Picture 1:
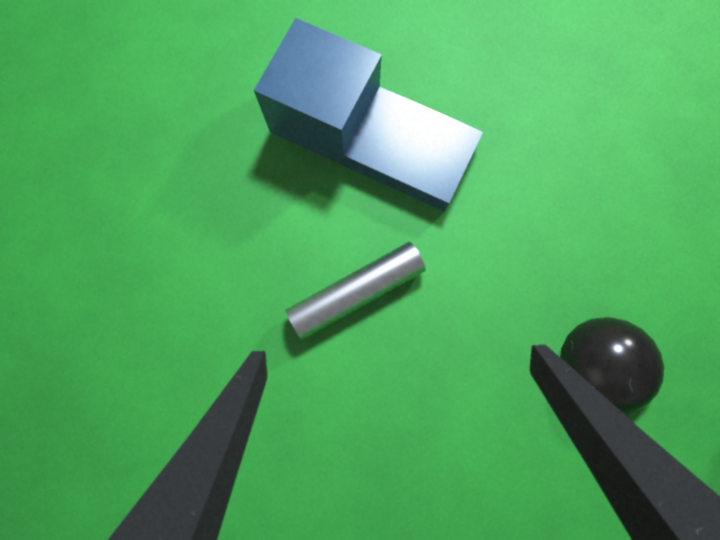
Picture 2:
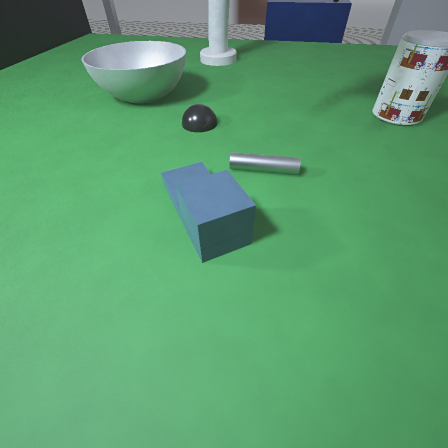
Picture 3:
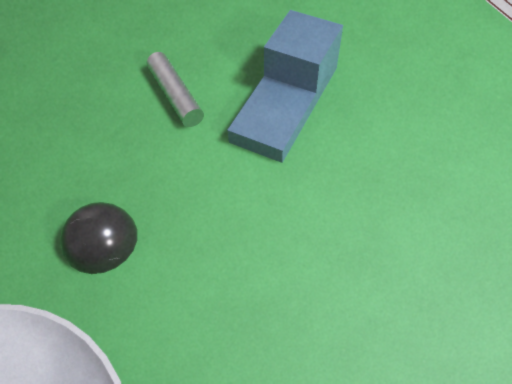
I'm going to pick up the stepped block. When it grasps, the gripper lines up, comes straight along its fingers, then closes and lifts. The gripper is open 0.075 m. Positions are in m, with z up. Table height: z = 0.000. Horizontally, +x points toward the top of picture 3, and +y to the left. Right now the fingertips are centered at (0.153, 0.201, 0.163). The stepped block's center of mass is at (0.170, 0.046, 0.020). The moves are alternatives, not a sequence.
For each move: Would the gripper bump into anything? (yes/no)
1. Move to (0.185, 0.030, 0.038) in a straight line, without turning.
yes
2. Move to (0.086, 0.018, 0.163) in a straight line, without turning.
no
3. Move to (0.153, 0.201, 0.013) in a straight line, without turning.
no
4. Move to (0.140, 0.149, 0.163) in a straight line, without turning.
no
